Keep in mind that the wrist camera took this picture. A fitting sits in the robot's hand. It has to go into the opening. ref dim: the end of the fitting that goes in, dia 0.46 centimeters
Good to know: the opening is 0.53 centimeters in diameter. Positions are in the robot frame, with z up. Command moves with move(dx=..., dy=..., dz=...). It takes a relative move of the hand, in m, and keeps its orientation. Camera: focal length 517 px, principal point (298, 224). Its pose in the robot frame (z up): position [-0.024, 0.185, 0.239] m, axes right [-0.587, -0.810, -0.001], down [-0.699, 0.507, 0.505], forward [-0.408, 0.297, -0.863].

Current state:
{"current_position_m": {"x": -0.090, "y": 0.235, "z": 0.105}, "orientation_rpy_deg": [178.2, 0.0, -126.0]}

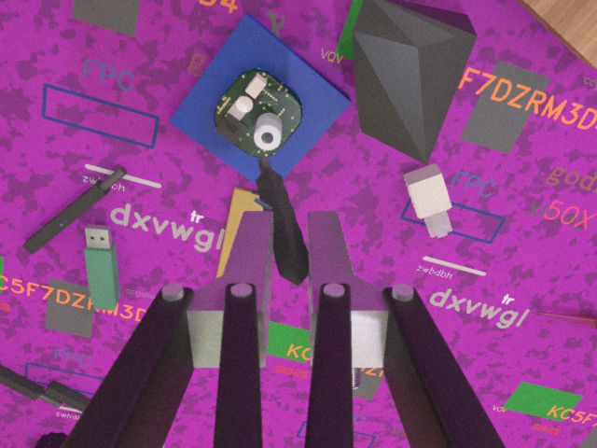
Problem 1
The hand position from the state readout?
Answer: {"x": -0.090, "y": 0.235, "z": 0.105}
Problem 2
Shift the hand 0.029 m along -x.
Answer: move(dx=-0.029, dy=0.000, dz=0.000)
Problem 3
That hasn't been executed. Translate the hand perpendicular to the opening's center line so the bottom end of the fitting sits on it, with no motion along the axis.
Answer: move(dx=0.001, dy=-0.001, dz=0.000)
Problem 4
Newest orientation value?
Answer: [178.2, 0.0, -126.0]
